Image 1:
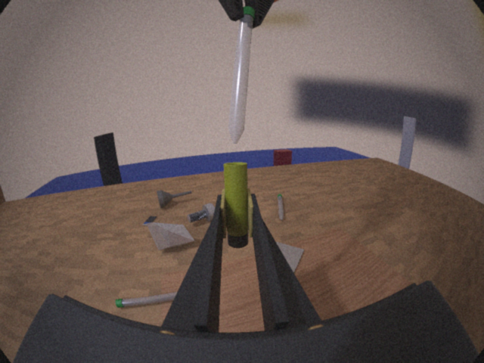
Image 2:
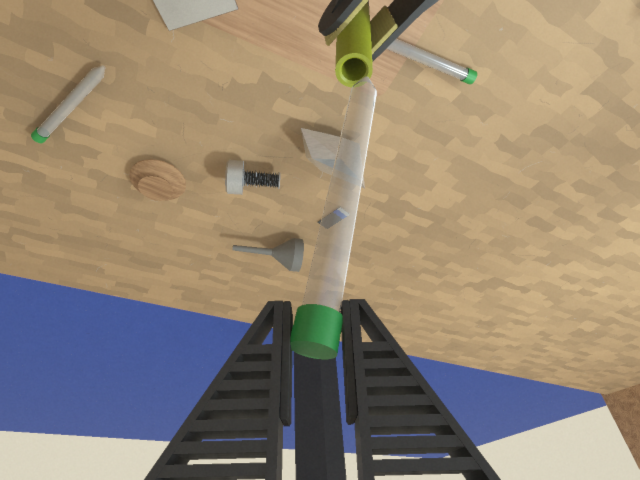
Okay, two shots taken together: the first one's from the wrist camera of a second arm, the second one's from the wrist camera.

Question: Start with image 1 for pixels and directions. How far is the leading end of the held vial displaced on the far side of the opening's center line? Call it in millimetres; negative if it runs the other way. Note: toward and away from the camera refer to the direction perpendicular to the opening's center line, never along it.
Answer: -5.9

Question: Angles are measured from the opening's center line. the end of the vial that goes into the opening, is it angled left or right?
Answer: left

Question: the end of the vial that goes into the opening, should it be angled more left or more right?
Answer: right
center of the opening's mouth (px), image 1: (235, 163)
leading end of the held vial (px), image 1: (235, 143)
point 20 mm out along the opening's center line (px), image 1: (234, 129)
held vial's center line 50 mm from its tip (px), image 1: (242, 61)
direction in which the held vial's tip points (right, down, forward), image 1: [-0.08, 0.99, 0.12]
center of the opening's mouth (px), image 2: (353, 70)
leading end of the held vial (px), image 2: (366, 79)
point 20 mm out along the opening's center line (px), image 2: (354, 105)
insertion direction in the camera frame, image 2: [0.04, -0.83, 0.56]
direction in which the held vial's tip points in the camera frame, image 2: [0.18, -0.81, 0.55]
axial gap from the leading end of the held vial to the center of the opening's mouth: 11.8 mm
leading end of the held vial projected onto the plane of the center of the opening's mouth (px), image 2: (365, 59)
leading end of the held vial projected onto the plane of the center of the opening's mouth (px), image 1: (235, 164)

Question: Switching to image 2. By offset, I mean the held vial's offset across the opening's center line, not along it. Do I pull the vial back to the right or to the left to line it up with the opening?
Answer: left

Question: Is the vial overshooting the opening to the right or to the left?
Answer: right
